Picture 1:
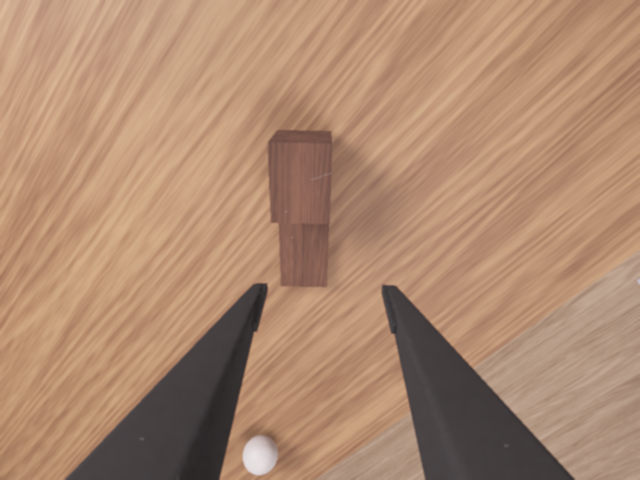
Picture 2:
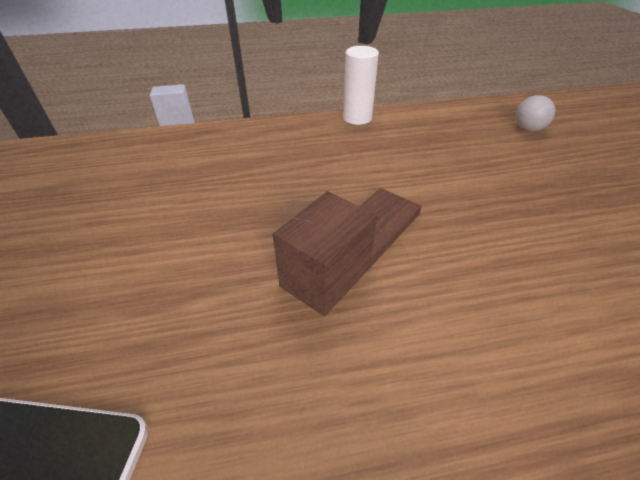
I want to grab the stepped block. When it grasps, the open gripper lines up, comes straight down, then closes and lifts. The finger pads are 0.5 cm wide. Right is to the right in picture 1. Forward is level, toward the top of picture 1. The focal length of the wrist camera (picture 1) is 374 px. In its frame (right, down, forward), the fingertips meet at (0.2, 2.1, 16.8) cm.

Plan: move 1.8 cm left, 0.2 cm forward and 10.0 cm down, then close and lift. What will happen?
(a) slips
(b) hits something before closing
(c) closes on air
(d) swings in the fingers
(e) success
c
